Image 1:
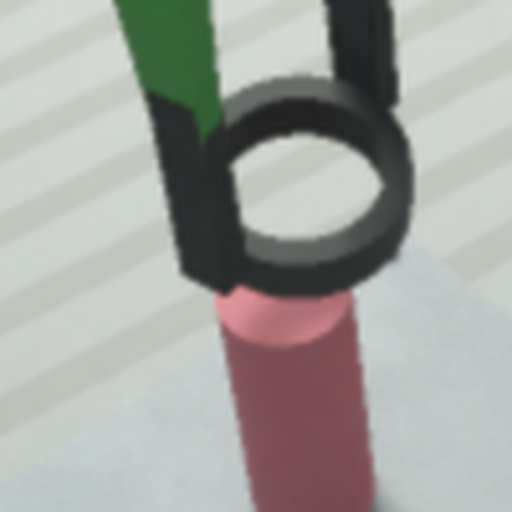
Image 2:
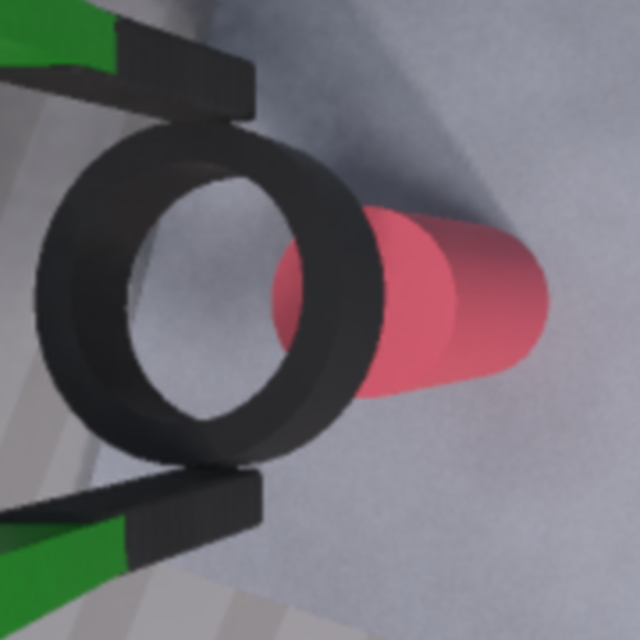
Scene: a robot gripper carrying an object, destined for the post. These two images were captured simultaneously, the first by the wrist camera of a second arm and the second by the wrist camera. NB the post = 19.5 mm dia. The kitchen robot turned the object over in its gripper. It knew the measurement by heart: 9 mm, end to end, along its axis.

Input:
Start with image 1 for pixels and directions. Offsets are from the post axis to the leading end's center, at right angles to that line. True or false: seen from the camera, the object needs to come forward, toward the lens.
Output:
False
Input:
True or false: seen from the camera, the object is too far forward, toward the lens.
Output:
True
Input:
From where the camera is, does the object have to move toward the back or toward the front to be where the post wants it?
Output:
back
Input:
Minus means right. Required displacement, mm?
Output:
3.9 mm
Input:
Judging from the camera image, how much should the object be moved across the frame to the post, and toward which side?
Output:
3.9 mm toward the left
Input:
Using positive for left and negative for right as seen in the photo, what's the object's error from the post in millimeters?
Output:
-3.9 mm
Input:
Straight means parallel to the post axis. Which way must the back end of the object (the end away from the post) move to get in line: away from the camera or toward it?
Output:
Away from the camera
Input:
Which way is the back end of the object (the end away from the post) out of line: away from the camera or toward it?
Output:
Toward it
